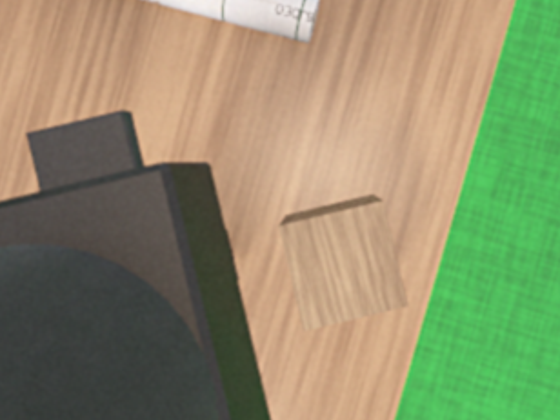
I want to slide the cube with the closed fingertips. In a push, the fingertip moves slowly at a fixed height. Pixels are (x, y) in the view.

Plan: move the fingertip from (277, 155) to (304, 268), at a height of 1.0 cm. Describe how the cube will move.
It slides, and turns counterclockwise by about 45° (seen from above).
